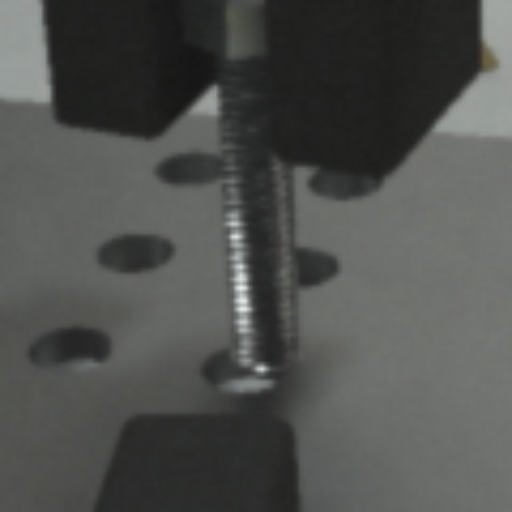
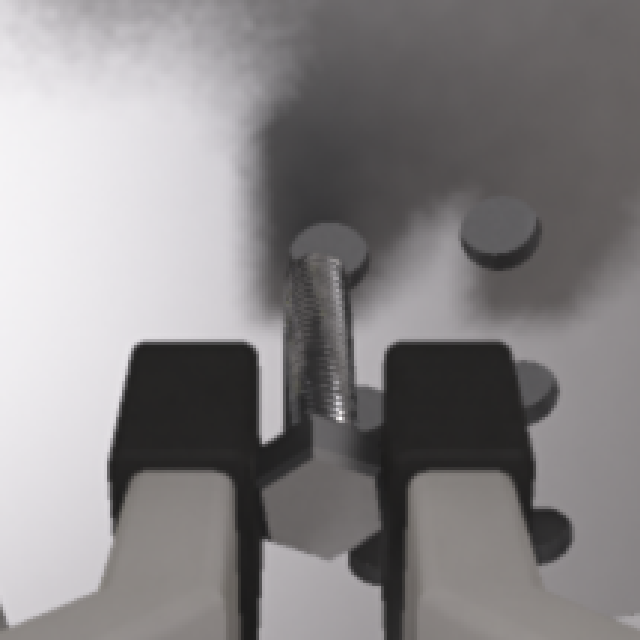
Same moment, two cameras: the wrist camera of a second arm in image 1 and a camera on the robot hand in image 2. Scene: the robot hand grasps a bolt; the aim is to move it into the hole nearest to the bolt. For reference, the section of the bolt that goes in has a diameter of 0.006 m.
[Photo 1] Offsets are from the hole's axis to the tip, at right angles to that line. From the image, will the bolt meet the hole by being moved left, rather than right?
Yes

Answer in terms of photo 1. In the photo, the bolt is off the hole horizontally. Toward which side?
The right side

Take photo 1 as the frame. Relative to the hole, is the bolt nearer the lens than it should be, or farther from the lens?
Farther

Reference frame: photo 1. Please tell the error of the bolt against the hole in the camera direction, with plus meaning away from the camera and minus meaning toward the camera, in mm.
+1.1 mm

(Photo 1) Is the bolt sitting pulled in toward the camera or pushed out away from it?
Pushed out away from the camera, 1.1 mm.

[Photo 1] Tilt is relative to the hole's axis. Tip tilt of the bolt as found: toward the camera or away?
As found, the tip is tilted 3° toward the camera.

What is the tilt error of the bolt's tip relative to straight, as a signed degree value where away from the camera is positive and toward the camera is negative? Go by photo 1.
-3°
